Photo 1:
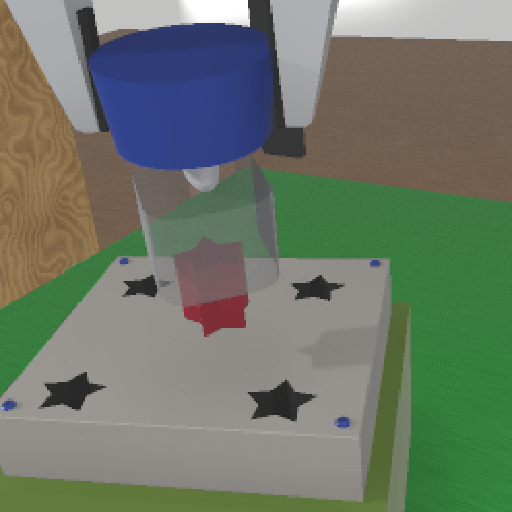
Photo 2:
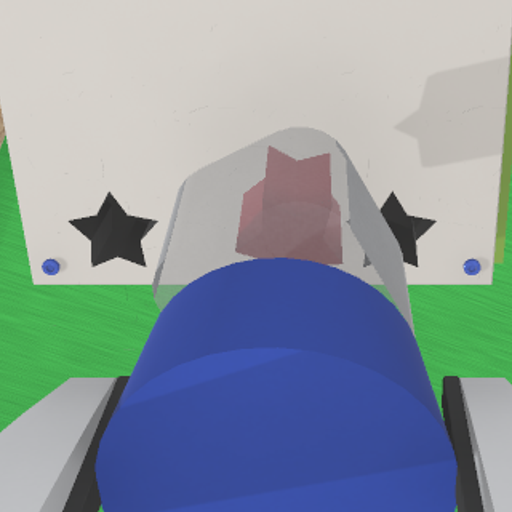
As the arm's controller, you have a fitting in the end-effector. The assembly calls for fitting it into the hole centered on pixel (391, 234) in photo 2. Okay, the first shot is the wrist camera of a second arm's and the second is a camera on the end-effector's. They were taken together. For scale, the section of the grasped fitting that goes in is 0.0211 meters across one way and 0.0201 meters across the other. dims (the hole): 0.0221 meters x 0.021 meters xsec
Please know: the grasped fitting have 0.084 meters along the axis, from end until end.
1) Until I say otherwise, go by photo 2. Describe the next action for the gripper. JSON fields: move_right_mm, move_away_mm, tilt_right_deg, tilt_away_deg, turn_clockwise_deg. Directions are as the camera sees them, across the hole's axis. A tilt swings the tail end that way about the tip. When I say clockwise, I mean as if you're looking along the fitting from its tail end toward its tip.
{"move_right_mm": 22.5, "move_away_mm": 20.2, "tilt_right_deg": -2, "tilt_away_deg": -5, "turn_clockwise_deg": 27}
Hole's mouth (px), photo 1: (279, 401)
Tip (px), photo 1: (219, 317)
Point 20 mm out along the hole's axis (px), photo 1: (273, 345)
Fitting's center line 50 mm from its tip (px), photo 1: (198, 172)
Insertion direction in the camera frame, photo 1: [0.09, 0.87, 0.49]
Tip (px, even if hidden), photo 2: (294, 184)
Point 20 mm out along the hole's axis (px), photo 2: (395, 275)
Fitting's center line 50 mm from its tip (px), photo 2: (287, 329)
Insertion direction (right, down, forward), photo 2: [0.00, -0.43, 0.90]
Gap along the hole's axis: 16 mm
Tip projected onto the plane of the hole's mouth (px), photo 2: (298, 155)
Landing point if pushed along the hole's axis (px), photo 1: (225, 360)

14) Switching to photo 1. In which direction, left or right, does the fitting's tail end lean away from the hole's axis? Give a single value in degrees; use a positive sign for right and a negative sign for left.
0
